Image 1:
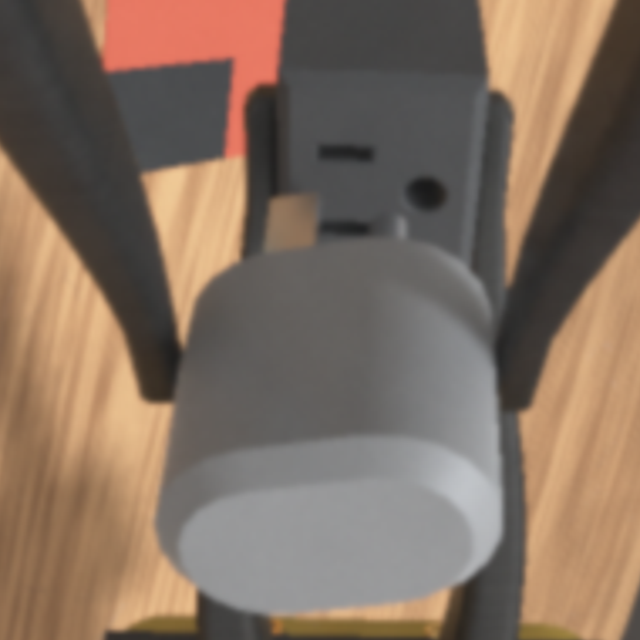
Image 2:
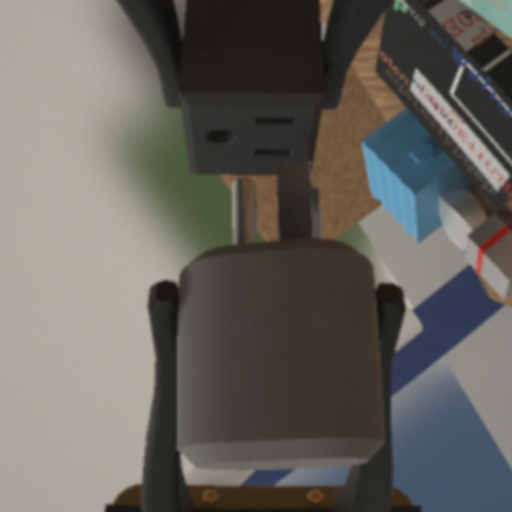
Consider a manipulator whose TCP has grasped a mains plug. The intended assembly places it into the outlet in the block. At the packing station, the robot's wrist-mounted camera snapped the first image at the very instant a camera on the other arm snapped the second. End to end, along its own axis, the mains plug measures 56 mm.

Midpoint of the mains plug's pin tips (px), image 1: (344, 231)
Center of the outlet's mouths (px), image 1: (381, 193)
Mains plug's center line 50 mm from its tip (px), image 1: (327, 509)
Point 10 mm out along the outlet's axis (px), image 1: (381, 237)
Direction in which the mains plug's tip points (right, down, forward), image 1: [0.03, -0.78, 0.63]
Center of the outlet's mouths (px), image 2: (249, 137)
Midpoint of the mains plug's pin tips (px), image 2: (273, 178)
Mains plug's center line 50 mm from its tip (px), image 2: (280, 433)
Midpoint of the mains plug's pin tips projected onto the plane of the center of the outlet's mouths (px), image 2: (273, 138)
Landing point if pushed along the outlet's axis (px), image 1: (345, 191)

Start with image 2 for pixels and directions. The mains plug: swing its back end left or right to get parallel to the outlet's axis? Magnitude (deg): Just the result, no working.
Left, 1°

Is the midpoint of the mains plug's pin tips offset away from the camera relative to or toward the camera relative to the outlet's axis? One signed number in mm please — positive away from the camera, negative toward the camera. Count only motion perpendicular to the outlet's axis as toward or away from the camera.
0.3

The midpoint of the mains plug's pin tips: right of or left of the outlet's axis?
Right

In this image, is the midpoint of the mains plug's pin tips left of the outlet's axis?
No

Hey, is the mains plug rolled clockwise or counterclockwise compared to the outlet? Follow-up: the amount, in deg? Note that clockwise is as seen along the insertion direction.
Counterclockwise, 13°

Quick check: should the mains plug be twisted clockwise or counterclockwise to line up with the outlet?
clockwise
